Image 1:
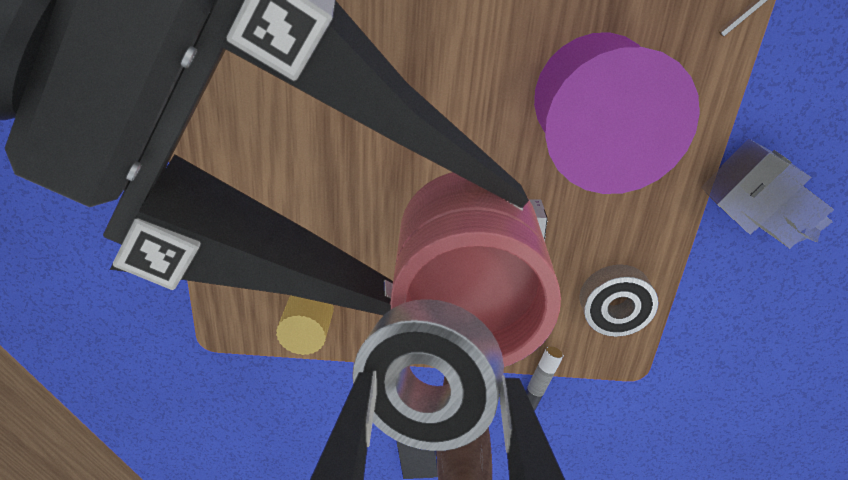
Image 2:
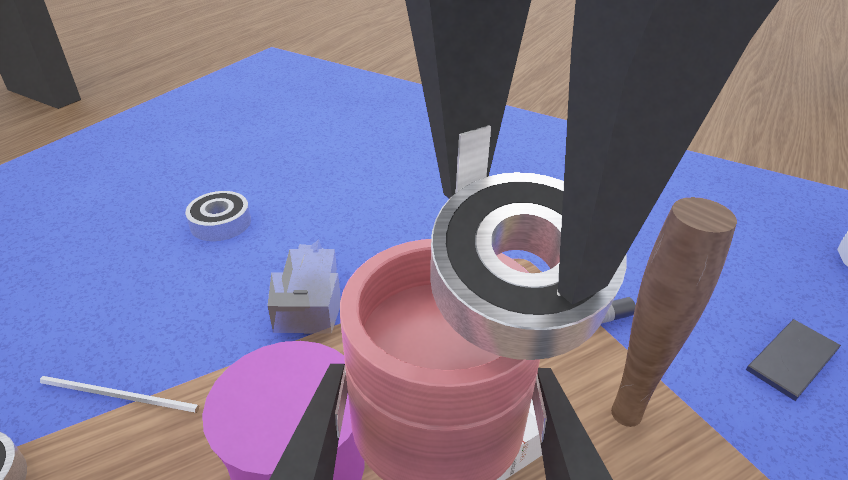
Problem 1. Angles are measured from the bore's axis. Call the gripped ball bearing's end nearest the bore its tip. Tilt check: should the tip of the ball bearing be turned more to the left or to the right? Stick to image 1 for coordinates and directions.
left
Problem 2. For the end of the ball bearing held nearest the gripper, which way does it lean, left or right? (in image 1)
left
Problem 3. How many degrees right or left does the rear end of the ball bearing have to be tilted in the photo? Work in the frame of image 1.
12° right.
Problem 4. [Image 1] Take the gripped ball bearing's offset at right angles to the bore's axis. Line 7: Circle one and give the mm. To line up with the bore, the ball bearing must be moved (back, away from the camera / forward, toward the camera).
Forward, toward the camera, 10.8 mm
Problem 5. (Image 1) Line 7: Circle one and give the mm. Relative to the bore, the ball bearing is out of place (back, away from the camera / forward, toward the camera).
Back, away from the camera, 10.8 mm
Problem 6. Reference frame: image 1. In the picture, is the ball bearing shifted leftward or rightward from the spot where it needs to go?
It's shifted leftward.
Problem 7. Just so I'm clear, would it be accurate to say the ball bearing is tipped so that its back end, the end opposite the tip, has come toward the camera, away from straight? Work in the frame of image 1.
Yes
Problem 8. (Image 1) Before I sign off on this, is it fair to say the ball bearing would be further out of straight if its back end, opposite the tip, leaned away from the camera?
No
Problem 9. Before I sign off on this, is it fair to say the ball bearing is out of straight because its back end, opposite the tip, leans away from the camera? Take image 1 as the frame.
No
